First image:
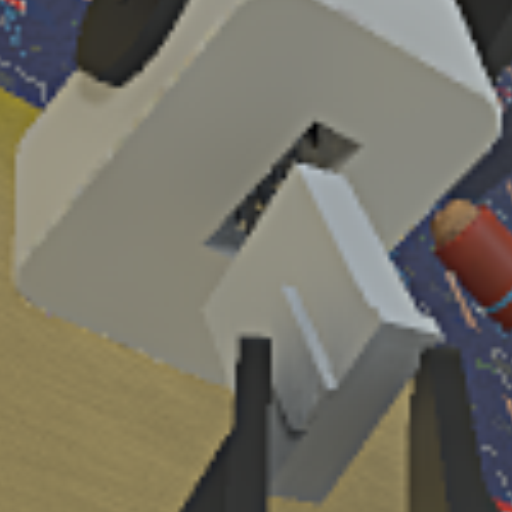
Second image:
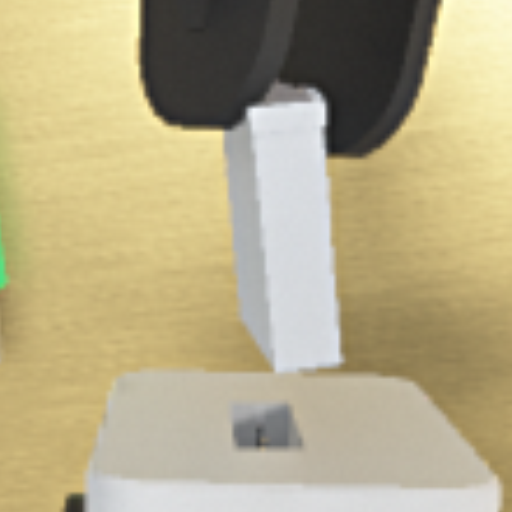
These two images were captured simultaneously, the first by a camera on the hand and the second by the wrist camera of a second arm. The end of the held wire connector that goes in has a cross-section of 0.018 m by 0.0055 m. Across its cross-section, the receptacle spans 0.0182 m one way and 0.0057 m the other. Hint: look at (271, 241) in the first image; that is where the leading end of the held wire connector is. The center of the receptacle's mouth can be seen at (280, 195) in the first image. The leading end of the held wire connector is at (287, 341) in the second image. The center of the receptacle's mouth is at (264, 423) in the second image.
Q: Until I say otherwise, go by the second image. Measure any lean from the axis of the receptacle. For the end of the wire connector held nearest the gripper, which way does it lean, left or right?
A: left
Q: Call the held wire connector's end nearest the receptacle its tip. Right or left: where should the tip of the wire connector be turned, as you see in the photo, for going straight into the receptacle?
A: left
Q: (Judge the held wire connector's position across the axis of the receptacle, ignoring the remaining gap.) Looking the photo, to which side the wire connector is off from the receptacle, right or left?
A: Right
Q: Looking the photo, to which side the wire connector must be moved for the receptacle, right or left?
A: Left
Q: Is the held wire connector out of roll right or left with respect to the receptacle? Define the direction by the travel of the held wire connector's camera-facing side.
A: right
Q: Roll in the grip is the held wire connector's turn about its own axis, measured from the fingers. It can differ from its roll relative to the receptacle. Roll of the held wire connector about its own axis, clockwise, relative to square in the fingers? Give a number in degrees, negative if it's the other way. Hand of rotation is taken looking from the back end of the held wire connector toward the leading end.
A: 27.4
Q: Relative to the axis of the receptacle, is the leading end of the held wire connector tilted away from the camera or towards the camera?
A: away
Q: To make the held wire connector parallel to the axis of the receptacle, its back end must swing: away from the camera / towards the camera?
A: away
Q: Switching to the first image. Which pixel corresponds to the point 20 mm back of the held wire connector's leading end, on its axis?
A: (342, 398)
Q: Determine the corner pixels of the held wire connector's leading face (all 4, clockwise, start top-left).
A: (294, 160), (343, 174), (250, 318), (201, 307)
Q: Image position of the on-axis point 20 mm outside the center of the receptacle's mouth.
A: (311, 347)
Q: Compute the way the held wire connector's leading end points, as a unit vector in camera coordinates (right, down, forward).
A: [-0.28, -0.51, 0.81]
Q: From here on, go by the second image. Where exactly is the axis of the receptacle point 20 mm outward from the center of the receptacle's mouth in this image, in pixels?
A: (270, 197)
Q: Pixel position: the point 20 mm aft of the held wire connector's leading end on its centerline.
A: (266, 117)
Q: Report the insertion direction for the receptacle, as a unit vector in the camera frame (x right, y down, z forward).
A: [-0.02, 1.00, 0.05]
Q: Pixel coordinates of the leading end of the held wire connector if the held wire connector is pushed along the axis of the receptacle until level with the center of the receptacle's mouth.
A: (285, 423)
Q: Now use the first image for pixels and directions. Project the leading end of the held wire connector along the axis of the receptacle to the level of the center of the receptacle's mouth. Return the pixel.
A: (262, 191)
